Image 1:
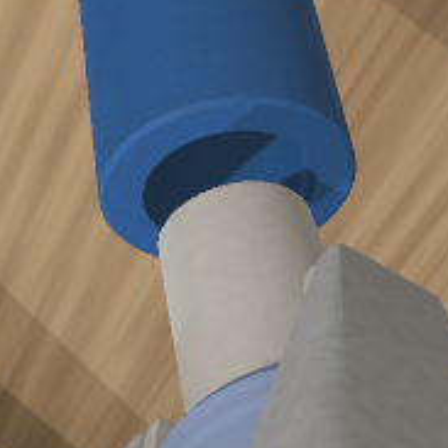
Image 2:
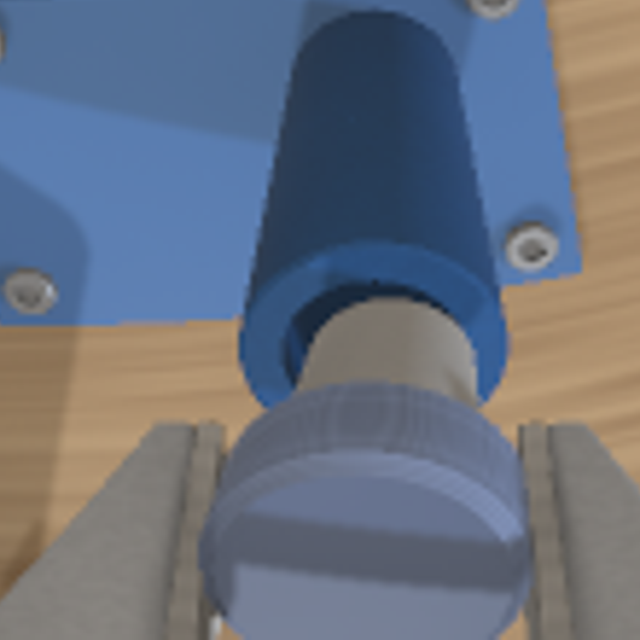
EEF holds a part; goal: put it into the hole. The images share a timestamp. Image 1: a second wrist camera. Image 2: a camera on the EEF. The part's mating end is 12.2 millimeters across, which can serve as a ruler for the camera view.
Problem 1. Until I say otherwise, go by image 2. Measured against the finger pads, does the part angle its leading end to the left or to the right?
Right
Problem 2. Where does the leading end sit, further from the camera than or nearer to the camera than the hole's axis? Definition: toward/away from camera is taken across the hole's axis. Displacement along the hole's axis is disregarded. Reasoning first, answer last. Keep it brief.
Image 2: leading end at (391, 365), hole at (373, 353)
Image 1: leading end at (235, 234), hole at (230, 189)
Let g be the gap along the axis, d the offset away from image 2's camera, and s the offset to the right in image 2
s ≈ 1.2 mm
In image 2 it looks 0.9 mm out along the axis: 0.5 g + 0.86 d - 0.01 s = 0.9
In image 1 it looks 3.2 mm out along the axis: 0.77 g - 0.4 d + 0.49 s = 3.2
Solving: g = 3.0 mm, d = -0.7 mm
=> Nearer
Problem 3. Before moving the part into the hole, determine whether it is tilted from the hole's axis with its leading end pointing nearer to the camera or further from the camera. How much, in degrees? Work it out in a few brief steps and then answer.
If it were straight, the part would be seen about 31° from end-on
It's seen about 29° from end-on
Its rear end leans 31 - 29 = 2° nearer to the camera, so its leading end points further from the camera
=> Further, 2 degrees
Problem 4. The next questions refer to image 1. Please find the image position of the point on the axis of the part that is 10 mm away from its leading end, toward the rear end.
(266, 346)
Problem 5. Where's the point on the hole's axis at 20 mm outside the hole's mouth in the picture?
(275, 430)
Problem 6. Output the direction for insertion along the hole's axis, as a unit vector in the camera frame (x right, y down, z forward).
[-0.22, -0.74, 0.63]
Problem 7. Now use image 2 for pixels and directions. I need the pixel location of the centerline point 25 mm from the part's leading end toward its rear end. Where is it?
(364, 569)
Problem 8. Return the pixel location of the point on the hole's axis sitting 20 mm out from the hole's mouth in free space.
(372, 510)
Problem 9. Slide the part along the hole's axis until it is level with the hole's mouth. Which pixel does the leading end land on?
(391, 345)
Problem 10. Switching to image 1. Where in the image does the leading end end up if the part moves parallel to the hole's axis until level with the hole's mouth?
(230, 202)
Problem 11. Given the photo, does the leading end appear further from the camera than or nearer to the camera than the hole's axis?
Further
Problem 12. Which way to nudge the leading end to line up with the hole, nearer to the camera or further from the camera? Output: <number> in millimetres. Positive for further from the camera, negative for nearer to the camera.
-1.4
